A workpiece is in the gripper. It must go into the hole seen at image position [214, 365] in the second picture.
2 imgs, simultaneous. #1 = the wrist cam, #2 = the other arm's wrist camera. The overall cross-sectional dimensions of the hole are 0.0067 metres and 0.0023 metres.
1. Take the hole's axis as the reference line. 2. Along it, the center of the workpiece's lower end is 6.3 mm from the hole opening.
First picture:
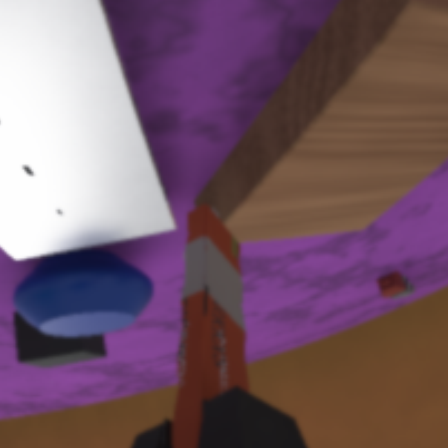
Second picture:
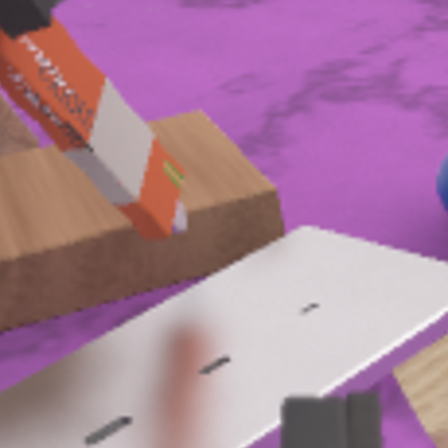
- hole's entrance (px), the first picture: (28, 170)
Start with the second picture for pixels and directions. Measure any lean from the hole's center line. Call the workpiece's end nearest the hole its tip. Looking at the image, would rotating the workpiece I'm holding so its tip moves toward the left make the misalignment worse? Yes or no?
No
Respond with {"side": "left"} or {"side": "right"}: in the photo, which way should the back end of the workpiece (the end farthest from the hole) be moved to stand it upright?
{"side": "right"}
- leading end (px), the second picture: (184, 226)
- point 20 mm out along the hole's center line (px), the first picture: (34, 255)
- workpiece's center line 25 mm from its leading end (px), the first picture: (214, 276)
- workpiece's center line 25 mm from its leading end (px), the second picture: (120, 154)
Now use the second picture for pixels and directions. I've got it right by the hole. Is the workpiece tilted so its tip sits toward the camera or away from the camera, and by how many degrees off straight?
Tip away from the camera, 28°
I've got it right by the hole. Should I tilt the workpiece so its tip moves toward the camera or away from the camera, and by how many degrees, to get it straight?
Tip toward the camera, 28°
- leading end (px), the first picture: (214, 211)
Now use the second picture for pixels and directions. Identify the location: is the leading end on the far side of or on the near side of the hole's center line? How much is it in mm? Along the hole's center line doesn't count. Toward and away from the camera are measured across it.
48.1 mm to the far side
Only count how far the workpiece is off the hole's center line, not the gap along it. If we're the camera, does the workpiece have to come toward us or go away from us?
toward us
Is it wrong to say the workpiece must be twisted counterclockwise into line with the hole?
Yes
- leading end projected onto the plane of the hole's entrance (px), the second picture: (190, 254)
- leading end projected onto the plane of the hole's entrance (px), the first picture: (208, 190)
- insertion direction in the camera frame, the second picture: [0.09, 0.86, 0.50]
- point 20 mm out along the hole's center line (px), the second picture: (191, 261)
